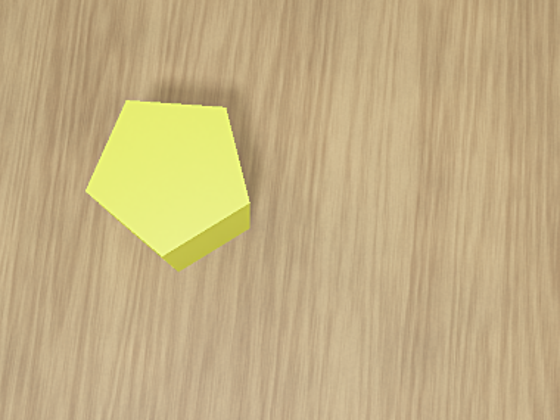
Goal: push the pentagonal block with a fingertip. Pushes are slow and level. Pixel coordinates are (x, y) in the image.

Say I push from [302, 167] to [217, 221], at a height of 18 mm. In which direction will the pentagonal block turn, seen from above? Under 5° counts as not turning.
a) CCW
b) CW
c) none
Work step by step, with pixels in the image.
In the image, it goes mostly left.
The center of mass is at [178, 187].
The push's line passes below the center of mass.
Pushing left, below the center of mass, turns it clockwise.
Answer: b
